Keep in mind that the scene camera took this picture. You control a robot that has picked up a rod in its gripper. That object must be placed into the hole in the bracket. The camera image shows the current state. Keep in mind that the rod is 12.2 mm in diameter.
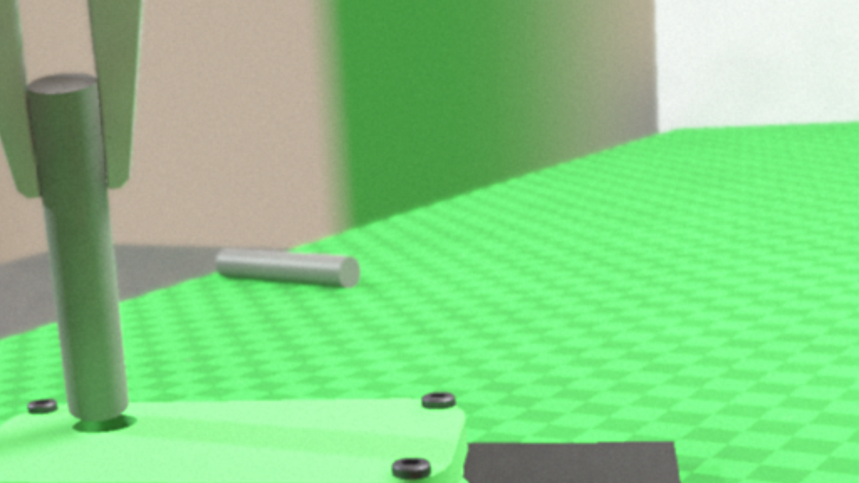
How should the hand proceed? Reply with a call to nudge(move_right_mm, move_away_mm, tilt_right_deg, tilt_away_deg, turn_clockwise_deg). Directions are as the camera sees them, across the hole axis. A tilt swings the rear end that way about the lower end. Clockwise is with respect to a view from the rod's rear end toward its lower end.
nudge(0.9, -0.5, 0, 15, 0)
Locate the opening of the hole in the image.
(105, 423)
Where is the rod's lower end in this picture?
(98, 405)
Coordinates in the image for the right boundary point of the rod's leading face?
(129, 401)
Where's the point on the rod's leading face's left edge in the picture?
(67, 408)
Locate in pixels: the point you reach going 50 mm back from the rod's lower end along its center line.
(71, 165)
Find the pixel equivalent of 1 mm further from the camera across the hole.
1.4
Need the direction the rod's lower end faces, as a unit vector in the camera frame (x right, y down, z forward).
[0.09, 0.89, 0.45]
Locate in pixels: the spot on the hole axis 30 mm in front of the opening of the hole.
(87, 274)
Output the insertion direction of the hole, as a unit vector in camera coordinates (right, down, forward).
[0.11, 0.97, 0.21]
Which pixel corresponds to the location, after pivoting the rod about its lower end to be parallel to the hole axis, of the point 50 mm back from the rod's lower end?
(68, 151)
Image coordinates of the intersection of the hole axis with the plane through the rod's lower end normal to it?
(103, 405)
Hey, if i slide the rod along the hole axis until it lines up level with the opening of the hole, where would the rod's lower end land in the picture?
(100, 423)
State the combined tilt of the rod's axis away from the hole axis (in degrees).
15 deg
